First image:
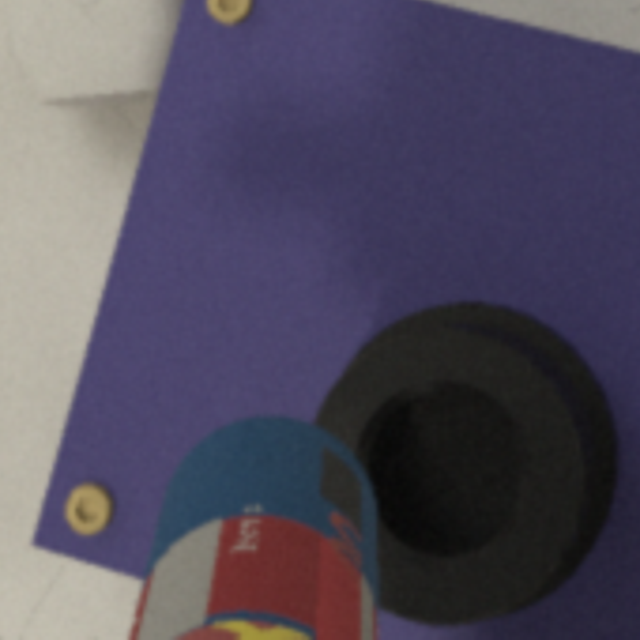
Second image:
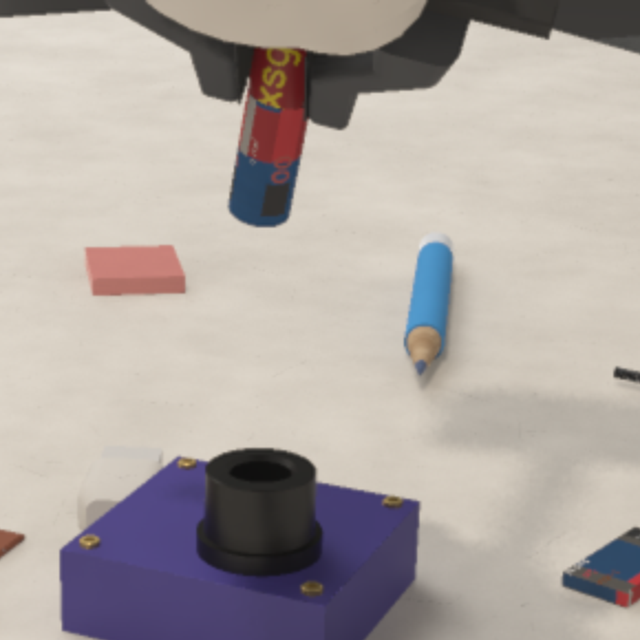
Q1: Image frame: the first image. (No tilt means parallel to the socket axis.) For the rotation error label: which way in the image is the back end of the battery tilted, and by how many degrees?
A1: Right, 10°
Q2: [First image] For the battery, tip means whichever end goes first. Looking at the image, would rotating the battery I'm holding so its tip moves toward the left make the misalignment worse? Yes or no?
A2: Yes
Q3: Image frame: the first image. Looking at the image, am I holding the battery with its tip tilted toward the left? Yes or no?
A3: Yes
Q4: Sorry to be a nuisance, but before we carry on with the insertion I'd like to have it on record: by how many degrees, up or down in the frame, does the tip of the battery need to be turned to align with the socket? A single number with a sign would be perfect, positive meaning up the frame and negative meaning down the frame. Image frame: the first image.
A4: -15°
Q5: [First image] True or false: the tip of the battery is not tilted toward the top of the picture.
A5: False
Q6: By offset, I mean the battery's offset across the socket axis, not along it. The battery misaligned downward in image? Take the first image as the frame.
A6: No
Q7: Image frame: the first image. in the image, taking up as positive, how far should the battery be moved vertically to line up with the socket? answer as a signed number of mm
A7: -3.1 mm
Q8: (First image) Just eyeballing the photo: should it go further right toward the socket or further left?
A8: It should go further right.
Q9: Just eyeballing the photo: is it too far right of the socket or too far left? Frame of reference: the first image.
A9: It's too far left.
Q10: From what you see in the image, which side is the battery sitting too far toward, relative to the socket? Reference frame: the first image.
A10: The left
